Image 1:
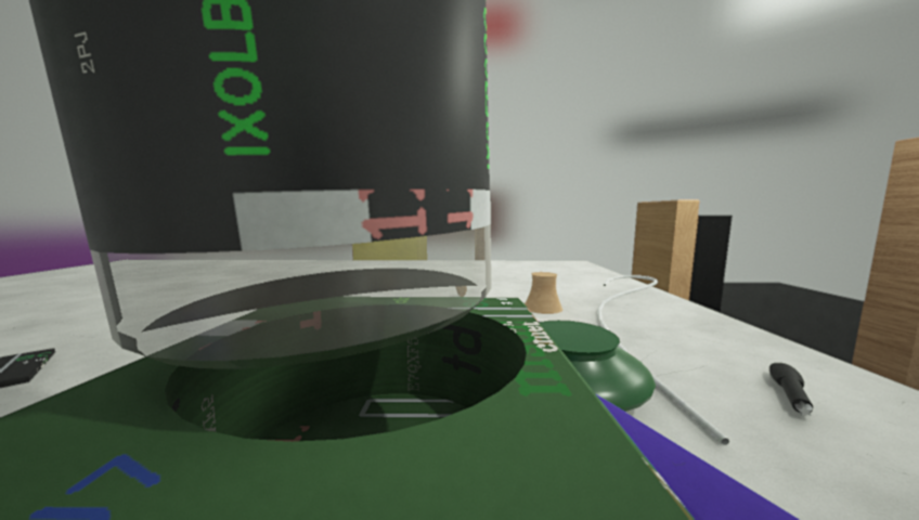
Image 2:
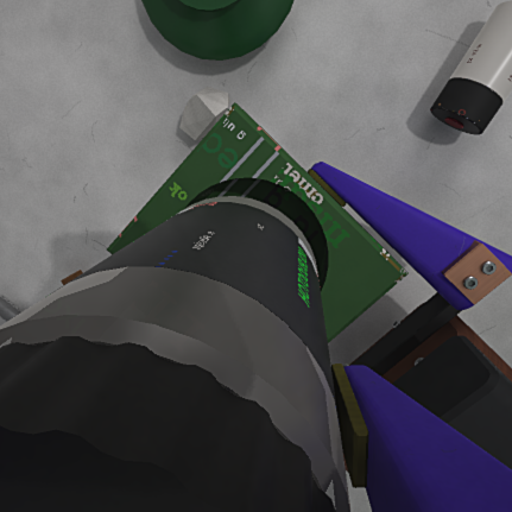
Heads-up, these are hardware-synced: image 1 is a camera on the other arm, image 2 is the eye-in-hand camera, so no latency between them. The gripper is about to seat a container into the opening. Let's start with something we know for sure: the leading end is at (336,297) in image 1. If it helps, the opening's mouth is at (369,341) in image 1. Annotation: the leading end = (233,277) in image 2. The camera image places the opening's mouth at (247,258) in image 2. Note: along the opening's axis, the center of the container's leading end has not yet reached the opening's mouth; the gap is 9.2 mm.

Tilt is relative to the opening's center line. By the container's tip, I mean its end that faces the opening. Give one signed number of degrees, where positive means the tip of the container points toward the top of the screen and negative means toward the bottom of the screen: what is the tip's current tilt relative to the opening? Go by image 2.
4
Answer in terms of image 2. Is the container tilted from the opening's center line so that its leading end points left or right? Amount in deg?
Left, 1°
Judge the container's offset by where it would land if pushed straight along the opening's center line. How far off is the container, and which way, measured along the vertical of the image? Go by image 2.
4.9 mm toward the bottom
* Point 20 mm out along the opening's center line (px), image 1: (366,241)
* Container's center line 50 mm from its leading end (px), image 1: (304,7)
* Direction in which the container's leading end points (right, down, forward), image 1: [0.04, 0.98, 0.18]
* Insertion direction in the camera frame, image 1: [0.00, 0.99, 0.12]
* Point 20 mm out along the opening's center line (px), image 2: (237,273)
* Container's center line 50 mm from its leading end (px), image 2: (195,358)
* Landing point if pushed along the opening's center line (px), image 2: (238,270)
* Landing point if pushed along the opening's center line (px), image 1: (338,342)
